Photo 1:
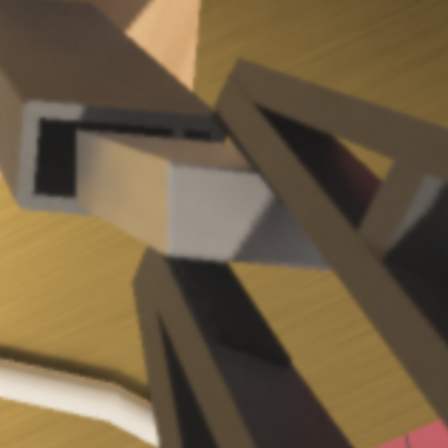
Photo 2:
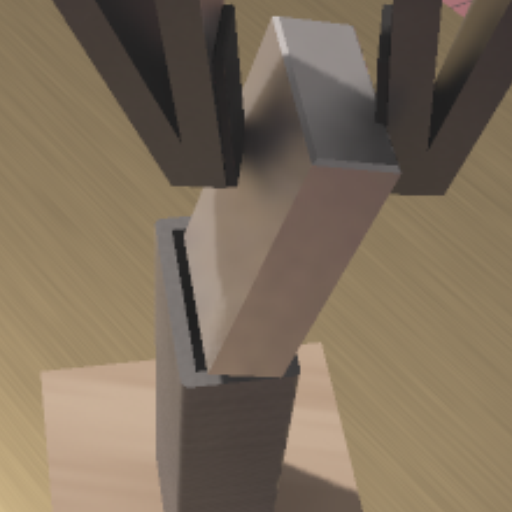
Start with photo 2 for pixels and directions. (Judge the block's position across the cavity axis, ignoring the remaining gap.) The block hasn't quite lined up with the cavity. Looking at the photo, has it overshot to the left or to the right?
It has overshot to the right.
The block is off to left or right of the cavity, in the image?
Right
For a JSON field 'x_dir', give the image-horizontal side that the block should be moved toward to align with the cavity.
left
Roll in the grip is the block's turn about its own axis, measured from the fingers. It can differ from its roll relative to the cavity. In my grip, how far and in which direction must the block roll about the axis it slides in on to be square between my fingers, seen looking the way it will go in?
18° clockwise
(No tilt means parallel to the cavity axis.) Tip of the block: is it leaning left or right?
Left.
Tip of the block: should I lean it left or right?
Right.
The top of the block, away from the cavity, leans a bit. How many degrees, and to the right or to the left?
14° to the right
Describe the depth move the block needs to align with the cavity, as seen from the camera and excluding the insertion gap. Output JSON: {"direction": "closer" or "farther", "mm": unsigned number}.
{"direction": "farther", "mm": 3.1}
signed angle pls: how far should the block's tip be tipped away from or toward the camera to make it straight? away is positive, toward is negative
+4°
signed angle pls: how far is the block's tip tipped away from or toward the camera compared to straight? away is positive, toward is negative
-4°
